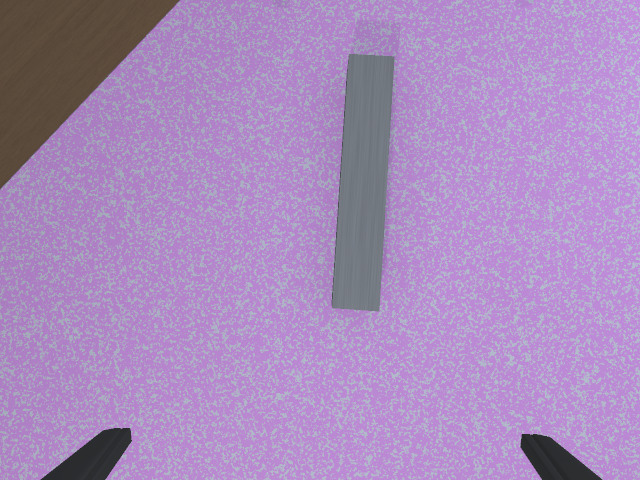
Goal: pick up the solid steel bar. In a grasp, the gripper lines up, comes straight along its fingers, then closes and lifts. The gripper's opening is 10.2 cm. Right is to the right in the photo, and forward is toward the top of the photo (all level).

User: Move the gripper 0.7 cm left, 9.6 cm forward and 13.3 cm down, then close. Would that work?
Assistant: Yes.
